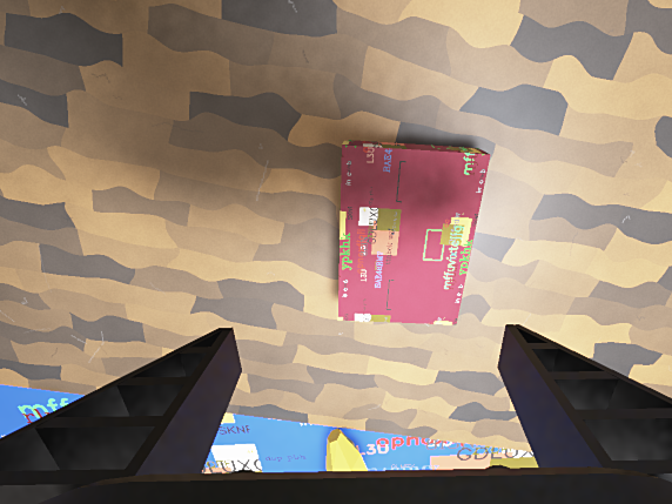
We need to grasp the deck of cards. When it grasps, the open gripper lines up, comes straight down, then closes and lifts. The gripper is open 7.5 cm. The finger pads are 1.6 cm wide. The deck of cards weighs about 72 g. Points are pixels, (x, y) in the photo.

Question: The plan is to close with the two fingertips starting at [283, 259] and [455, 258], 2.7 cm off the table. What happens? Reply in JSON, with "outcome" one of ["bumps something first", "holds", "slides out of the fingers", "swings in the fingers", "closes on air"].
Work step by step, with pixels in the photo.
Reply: Way in: clear.
Between the pads: nothing. They close 1.0 cm short of it.
Answer: {"outcome": "closes on air"}
